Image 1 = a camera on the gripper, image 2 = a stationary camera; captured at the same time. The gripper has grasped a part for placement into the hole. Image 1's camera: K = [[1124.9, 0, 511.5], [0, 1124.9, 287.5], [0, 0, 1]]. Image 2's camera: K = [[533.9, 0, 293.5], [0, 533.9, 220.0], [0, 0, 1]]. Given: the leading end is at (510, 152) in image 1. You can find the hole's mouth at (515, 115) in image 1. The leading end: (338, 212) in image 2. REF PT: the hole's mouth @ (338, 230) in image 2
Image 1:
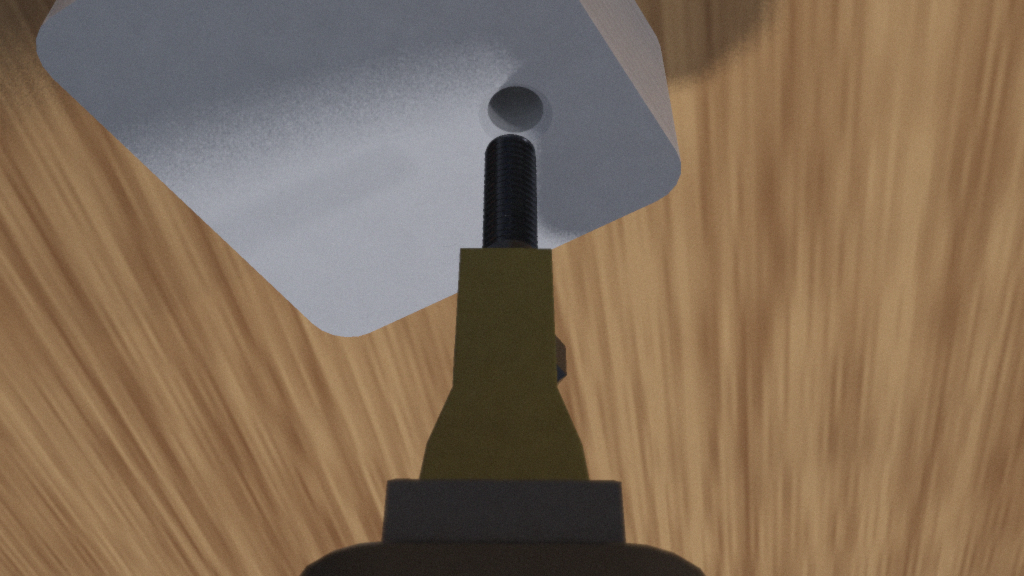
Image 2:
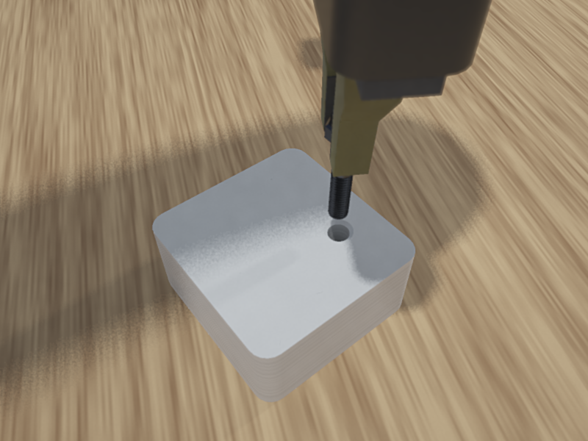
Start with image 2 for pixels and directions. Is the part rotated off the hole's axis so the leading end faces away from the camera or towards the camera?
away
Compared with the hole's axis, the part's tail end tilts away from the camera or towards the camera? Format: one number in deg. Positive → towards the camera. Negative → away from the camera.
+3
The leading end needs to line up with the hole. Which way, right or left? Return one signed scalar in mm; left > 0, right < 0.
-1
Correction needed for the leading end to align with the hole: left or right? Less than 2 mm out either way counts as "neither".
neither
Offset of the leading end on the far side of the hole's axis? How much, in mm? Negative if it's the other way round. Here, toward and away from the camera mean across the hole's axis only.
0
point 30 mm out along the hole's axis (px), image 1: (515, 238)
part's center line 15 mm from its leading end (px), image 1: (510, 219)
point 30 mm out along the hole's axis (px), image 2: (343, 176)
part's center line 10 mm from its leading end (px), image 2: (339, 194)
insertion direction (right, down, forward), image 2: [0.00, 0.66, 0.75]
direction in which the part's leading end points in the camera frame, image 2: [0.00, 0.62, 0.78]
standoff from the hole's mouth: 11 mm
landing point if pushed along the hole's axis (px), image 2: (336, 230)
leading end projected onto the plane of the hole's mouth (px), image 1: (510, 113)
